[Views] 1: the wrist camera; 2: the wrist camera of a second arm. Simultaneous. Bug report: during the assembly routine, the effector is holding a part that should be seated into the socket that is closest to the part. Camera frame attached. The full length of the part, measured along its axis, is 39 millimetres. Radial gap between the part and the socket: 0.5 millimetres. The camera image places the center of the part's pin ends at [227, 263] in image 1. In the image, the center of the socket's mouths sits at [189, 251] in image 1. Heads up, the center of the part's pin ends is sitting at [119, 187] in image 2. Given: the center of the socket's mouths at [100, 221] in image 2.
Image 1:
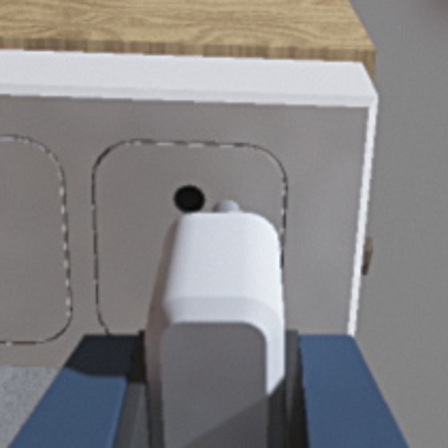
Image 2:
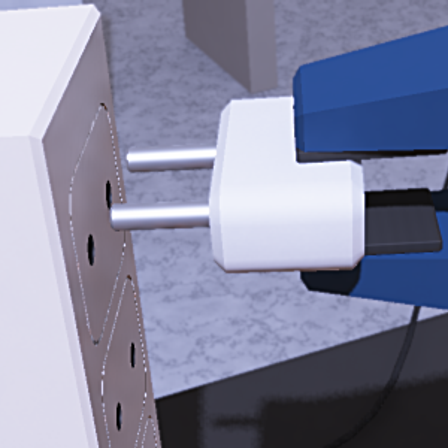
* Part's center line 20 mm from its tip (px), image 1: [222, 340]
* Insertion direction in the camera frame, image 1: [0.00, -0.35, 0.94]
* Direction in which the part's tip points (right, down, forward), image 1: [0.00, -0.36, 0.93]
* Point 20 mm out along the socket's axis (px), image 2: [216, 216]
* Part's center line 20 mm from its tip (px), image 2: [239, 182]
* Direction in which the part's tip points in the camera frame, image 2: [-0.99, 0.02, 0.17]
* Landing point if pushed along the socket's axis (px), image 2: [94, 189]
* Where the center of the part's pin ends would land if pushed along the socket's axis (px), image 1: [227, 250]
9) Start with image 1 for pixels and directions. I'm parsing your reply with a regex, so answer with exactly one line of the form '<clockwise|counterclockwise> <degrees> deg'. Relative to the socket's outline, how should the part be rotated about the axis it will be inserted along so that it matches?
clockwise 2 deg
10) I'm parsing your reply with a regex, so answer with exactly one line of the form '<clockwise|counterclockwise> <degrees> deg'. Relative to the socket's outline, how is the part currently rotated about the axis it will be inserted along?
counterclockwise 2 deg
